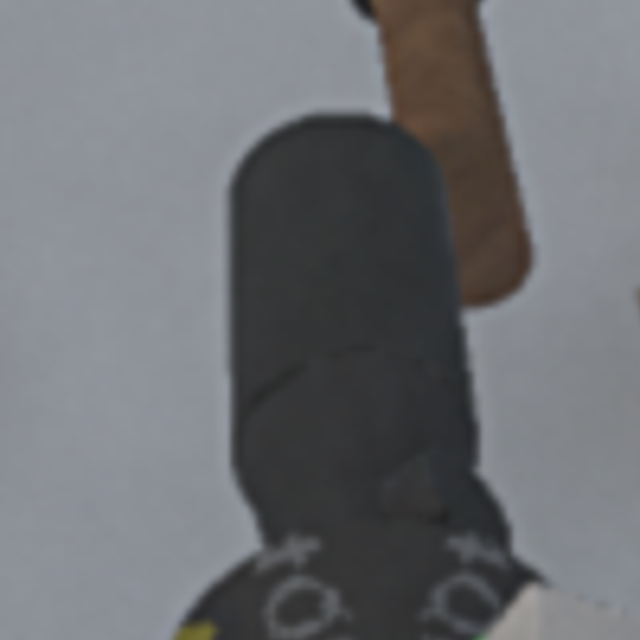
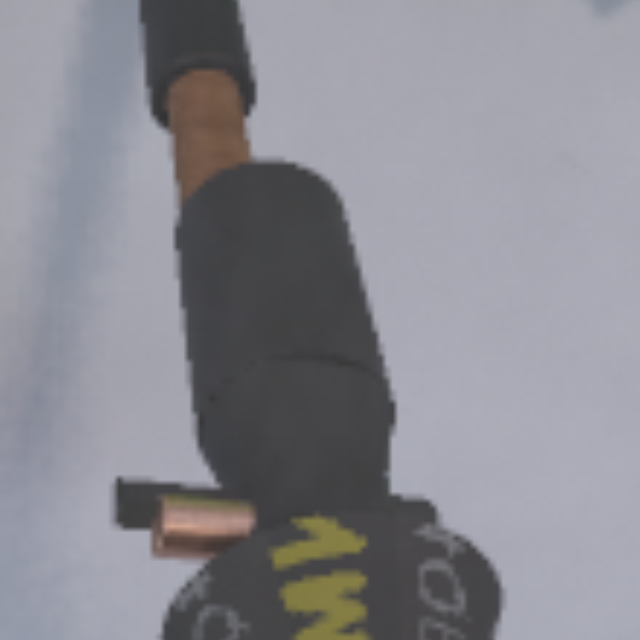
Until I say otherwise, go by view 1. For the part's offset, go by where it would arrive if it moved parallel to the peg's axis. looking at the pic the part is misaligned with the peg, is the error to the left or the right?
to the left

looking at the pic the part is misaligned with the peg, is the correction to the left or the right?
to the right

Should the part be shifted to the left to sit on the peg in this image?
No

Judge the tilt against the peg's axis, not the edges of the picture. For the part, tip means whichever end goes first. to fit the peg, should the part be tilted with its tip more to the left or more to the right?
left

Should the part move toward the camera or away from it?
away

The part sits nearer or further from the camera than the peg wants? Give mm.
Nearer, 7.9 mm.
